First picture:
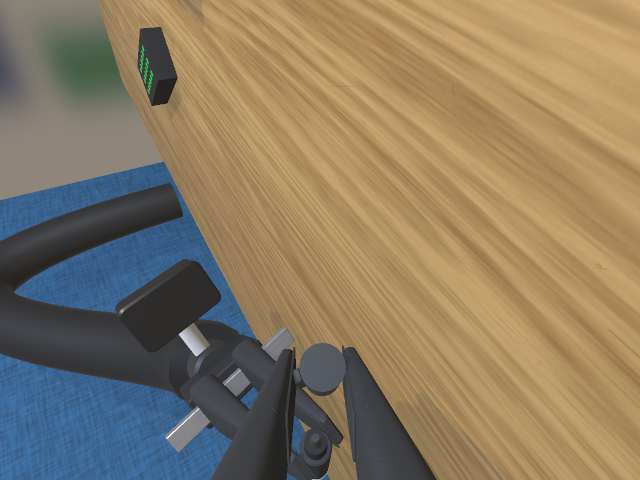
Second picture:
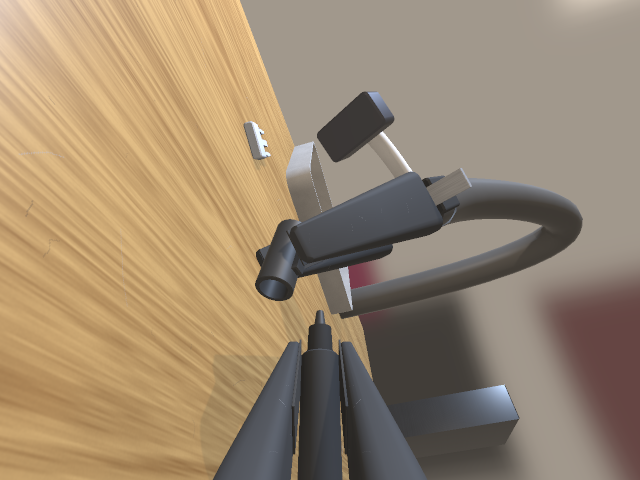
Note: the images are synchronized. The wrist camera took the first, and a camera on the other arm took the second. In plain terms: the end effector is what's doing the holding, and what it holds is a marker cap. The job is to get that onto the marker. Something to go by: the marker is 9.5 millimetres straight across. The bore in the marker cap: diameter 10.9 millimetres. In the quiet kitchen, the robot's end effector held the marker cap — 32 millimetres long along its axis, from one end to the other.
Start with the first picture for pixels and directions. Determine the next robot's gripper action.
Swing the marker cap's back end 13.2° toward the top of the picture, pivoting on its leading end. Move the marker cap 2 mm left and 21 mm toward the bottom of the picture. Then slide it straight on.

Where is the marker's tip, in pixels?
(315, 437)

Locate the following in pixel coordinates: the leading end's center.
(322, 376)

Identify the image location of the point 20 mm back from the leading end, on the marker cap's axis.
(322, 370)

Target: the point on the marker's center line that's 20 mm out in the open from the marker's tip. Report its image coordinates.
(315, 425)

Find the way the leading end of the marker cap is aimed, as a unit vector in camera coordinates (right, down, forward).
[0.00, 0.44, 0.90]

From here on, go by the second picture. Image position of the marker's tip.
(320, 311)

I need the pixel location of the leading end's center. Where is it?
(273, 289)

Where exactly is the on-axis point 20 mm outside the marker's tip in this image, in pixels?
(320, 268)

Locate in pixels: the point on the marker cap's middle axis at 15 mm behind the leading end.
(283, 260)

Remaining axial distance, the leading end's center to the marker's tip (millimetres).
3 mm

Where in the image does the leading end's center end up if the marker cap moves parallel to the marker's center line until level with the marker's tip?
(273, 296)

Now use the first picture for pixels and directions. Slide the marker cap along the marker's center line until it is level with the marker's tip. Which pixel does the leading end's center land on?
(322, 378)
